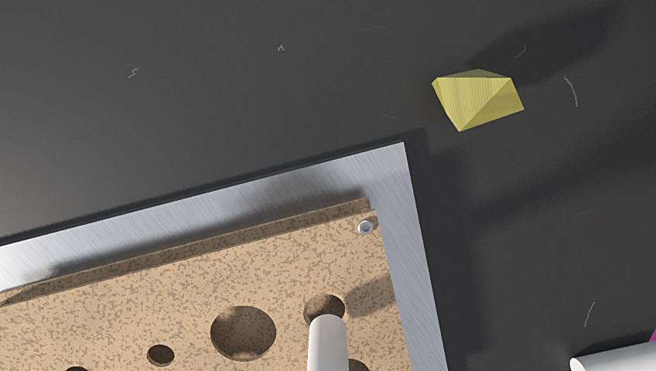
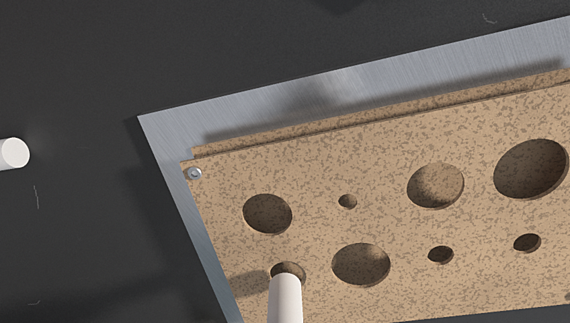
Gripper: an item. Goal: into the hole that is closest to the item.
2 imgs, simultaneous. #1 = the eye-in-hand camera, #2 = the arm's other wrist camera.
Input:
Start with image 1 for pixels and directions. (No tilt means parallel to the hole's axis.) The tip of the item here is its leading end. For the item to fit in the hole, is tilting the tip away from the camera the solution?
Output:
Yes
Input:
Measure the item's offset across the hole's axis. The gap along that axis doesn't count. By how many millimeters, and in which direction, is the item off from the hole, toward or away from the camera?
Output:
2.1 mm away from the camera
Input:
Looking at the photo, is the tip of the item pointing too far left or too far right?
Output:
It's pointing too far right.
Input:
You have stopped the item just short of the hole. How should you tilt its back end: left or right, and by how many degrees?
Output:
Right, 5°
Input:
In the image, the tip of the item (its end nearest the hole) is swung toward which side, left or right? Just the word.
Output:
right
